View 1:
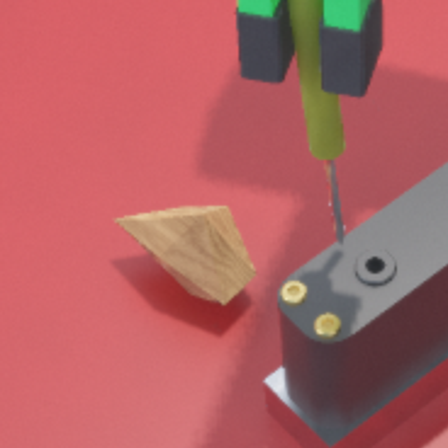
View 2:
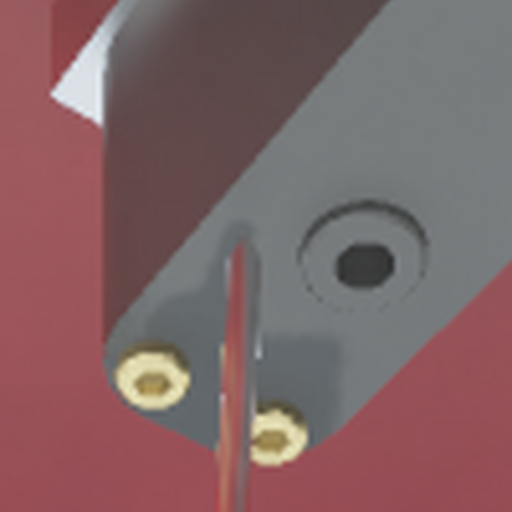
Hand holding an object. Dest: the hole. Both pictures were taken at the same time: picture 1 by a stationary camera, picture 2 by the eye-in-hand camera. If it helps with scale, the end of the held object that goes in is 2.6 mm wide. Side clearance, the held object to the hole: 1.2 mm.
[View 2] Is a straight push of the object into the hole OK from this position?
Not yet. Swing the object's tail end 3.7 degrees right and 2.6 degrees to the far side, pivoting on its leading end. Shift the object 9.5 mm right and 5.0 mm to the far side. Then slide it straight in.
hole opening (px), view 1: [375, 265]
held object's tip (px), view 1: [341, 244]
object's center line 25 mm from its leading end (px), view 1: [332, 181]
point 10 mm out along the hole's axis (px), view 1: [374, 242]
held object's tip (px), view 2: [246, 231]
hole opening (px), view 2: [364, 266]
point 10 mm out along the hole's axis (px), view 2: [373, 351]
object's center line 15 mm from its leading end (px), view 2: [240, 356]
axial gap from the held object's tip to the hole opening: 0.2 mm
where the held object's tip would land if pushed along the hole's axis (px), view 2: [246, 229]
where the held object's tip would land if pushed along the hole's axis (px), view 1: [341, 245]
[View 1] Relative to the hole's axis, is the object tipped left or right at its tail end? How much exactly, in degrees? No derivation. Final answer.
3.2 degrees left
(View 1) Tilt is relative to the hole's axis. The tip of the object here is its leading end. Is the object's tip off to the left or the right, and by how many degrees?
The right, 3.2°
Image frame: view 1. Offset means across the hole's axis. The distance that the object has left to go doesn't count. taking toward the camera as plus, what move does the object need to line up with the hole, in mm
+6.6 mm
